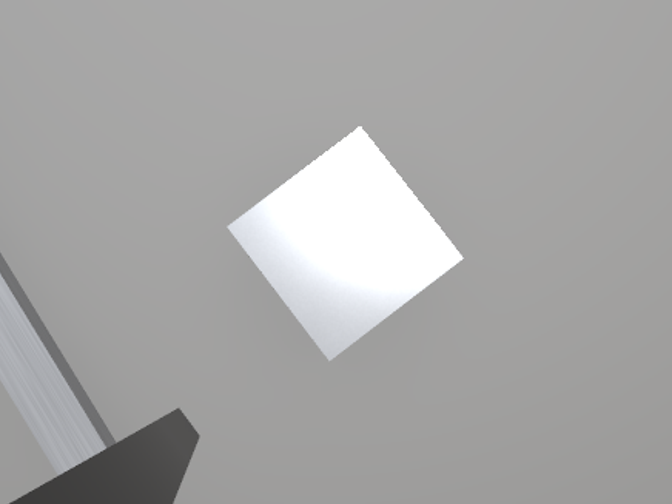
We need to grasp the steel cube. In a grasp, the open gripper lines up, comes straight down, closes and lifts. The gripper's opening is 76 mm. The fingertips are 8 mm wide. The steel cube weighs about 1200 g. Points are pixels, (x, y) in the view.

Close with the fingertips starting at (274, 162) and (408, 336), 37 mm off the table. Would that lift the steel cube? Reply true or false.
true
